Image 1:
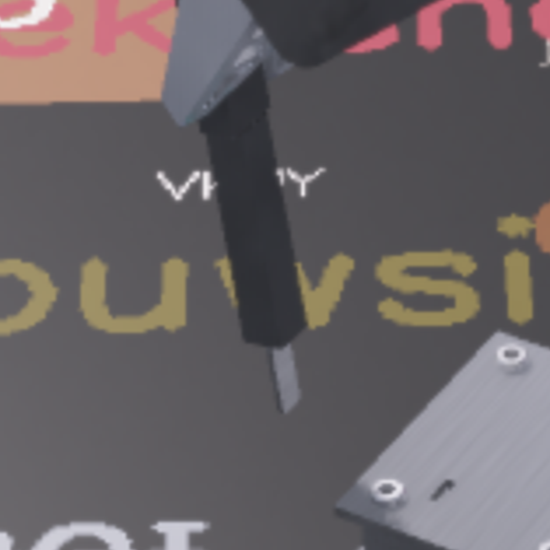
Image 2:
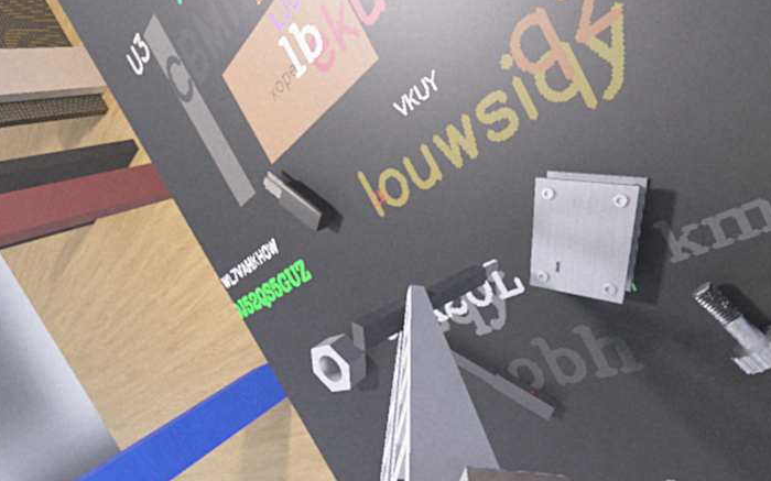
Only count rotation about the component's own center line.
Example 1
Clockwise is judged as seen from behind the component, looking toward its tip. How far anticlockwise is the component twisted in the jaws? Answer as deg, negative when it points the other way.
+16.8
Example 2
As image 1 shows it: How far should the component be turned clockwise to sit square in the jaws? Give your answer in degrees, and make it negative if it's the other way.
+16.8
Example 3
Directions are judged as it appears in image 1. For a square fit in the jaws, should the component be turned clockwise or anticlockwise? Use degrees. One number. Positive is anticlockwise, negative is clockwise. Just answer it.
-16.8
